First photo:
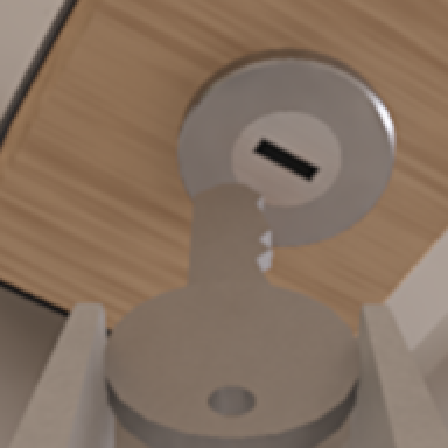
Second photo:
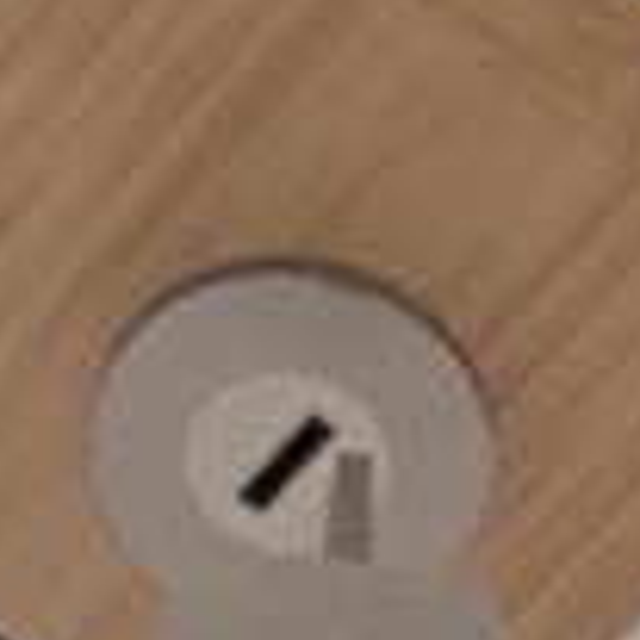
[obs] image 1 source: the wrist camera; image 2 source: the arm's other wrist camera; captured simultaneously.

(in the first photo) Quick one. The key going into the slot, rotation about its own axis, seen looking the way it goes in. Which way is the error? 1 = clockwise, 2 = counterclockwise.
2
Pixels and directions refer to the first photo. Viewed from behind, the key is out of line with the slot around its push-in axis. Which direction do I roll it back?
Clockwise
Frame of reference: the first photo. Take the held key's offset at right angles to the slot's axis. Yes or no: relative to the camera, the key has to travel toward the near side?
No
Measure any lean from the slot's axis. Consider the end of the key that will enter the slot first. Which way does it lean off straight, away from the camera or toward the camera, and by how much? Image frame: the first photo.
Away from the camera, 4.4°
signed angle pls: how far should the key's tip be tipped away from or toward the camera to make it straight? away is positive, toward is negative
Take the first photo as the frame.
-4.4°
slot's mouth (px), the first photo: (286, 159)
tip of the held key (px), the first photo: (232, 191)
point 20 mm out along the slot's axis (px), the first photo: (293, 244)
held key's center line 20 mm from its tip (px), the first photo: (232, 283)
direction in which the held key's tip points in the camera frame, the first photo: [-0.02, -0.49, 0.87]
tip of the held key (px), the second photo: (346, 489)
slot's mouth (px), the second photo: (286, 463)
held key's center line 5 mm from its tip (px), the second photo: (345, 527)
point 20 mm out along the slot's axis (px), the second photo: (254, 603)
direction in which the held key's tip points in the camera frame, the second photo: [0.01, -0.65, 0.76]
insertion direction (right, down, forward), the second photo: [0.09, -0.63, 0.77]
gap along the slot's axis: 15.7 mm
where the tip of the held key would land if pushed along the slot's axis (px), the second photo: (364, 385)
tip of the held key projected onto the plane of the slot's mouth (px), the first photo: (233, 128)
